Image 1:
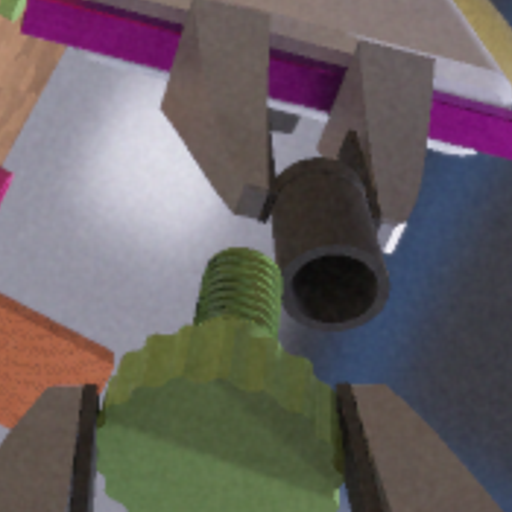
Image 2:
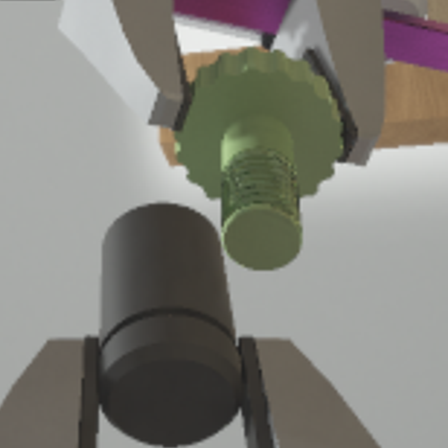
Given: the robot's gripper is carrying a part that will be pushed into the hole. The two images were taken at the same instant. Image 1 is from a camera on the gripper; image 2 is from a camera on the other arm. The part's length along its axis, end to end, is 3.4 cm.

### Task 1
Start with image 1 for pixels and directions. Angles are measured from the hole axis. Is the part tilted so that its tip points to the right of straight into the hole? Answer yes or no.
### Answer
yes

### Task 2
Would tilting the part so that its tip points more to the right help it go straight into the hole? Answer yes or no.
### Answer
no

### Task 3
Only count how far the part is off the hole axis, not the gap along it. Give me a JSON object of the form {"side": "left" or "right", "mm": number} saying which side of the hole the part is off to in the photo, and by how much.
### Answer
{"side": "left", "mm": 13.3}

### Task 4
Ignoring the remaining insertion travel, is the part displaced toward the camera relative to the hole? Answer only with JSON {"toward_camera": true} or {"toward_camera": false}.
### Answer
{"toward_camera": true}
